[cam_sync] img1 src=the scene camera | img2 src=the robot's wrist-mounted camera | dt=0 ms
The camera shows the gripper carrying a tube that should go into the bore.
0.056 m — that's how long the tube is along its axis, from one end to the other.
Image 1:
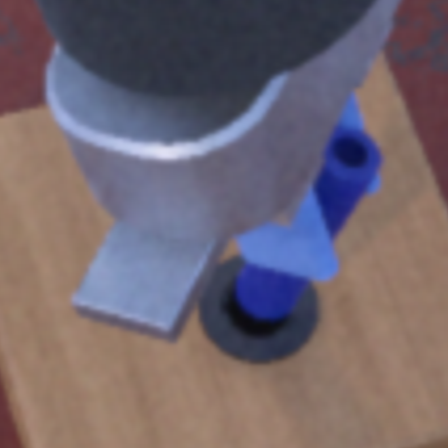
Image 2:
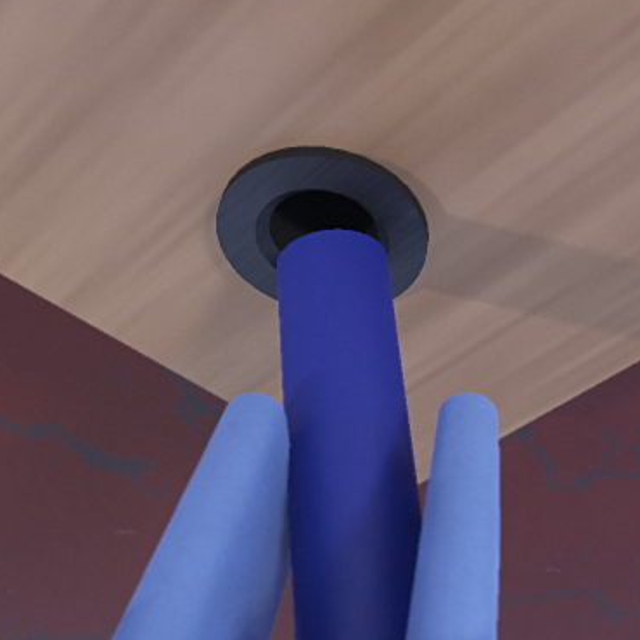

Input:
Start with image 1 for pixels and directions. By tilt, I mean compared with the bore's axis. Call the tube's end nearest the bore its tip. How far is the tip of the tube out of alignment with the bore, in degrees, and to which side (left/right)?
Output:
13 degrees, left

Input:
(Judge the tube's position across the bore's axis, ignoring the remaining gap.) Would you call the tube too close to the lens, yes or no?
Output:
No

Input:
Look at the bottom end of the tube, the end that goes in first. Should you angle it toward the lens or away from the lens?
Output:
away

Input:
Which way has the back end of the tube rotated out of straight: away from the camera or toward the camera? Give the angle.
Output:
Away from the camera, 7°

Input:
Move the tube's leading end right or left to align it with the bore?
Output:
Left
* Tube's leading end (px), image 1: (265, 292)
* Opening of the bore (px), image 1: (258, 305)
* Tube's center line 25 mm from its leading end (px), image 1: (301, 232)
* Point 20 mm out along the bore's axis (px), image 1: (264, 264)
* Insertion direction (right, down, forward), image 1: [-0.04, 0.43, 0.90]
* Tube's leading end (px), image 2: (332, 264)
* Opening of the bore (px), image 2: (322, 240)
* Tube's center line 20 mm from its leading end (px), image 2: (345, 403)
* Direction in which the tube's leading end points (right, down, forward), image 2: [-0.19, -0.79, 0.58]
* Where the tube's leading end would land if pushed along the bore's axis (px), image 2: (337, 244)
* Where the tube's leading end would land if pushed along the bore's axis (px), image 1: (264, 299)
